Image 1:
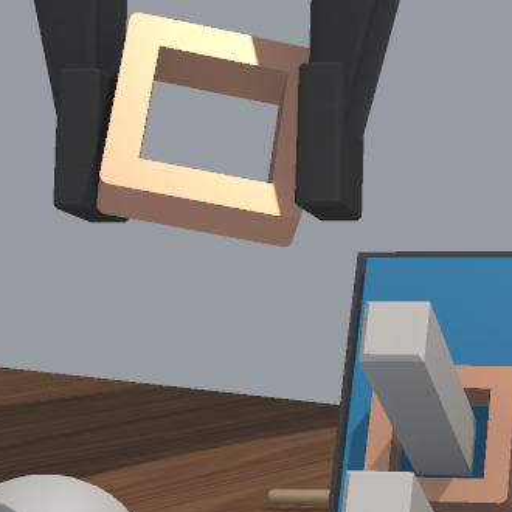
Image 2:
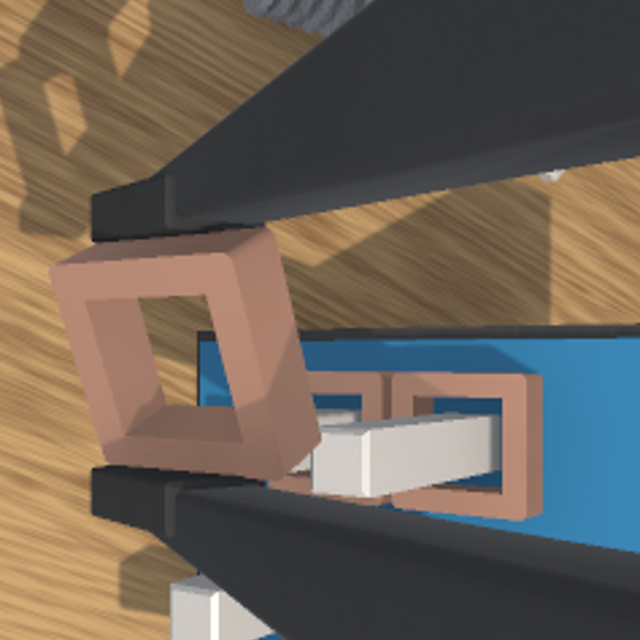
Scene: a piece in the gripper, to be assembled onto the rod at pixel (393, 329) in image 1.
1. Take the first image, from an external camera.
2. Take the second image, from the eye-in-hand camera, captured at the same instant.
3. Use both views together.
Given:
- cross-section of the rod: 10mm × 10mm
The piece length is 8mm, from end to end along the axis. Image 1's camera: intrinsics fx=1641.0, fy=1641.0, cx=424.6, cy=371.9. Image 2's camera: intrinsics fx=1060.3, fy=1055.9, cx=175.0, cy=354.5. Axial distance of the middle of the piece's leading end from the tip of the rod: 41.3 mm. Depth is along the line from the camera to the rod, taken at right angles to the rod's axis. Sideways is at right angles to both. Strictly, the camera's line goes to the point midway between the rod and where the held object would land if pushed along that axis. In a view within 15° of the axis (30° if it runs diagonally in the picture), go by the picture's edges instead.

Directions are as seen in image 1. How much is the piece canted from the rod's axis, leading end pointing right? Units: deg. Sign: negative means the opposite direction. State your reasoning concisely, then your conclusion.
Leading end at (208, 146)
10 mm back along its center line: (216, 107)
If it were straight, that would be at (184, 105)
The difference has a component of 27.1 px right
At about 7.92 px/mm, that's 27.1 / 7.92 = 3.4 mm
Its tail end leans asin(3.4 / 10) = 20° that way, so its leading end points left
Answer: -20
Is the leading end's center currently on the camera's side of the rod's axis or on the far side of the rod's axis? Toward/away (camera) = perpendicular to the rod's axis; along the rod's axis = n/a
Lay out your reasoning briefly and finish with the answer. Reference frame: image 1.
Image 1: leading end at (208, 146), rod at (393, 329)
Image 2: leading end at (205, 340), rod at (337, 462)
Let g be the gap along the axis, d the offset away from image 1's camera, and s the offset to the right in image 1
s ≈ -11.8 mm
In image 1 it looks 31.9 mm out along the axis: 0.47 g + 0.88 d + 0.05 s = 31.9
In image 2 it looks 12.3 mm out along the axis: 0.51 g - 0.81 d - 0.28 s = 12.3
Solving: g = 41.3 mm, d = 14.9 mm
Answer: far side
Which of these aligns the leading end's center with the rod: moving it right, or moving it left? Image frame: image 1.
right
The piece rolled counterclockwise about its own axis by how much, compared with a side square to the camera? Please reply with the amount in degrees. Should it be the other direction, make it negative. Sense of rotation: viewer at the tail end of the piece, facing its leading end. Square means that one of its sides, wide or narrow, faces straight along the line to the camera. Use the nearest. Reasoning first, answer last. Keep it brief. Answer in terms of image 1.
Across its leading end, its midline runs from (111, 128) to (302, 165)
Square to the camera, that would run from (112, 124) to (301, 169)
So it's rolled about 3° counterclockwise
Answer: 3
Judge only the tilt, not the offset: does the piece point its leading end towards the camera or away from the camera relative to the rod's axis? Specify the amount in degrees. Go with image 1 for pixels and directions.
12 degrees away
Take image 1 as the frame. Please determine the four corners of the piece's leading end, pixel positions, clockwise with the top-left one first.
(127, 46), (313, 85), (291, 249), (95, 213)
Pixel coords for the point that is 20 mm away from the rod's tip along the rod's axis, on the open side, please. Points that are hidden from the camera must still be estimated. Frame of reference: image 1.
(366, 267)
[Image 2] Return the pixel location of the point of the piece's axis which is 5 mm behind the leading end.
(180, 357)
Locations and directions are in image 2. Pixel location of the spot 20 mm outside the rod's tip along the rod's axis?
(261, 473)
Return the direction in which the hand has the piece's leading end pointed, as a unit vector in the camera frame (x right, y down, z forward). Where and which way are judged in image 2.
[0.57, -0.39, 0.72]
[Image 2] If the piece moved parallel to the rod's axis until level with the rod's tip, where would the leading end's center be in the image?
(379, 343)
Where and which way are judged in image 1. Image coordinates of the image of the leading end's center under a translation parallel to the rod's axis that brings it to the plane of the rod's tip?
(286, 287)
